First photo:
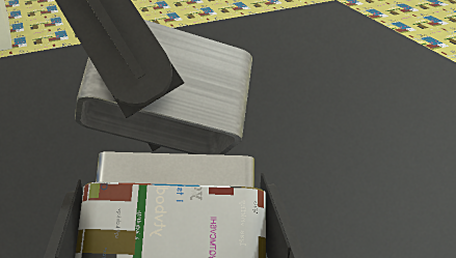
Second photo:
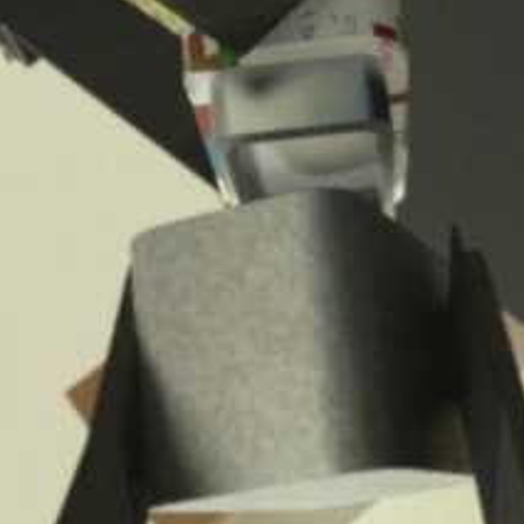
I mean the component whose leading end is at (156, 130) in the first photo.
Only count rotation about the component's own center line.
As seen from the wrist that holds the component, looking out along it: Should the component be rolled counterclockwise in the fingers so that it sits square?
No
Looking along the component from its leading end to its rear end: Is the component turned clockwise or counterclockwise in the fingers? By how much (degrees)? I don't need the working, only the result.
21.9° clockwise
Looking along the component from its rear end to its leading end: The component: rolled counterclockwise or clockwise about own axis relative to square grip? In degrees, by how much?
21.9° counterclockwise
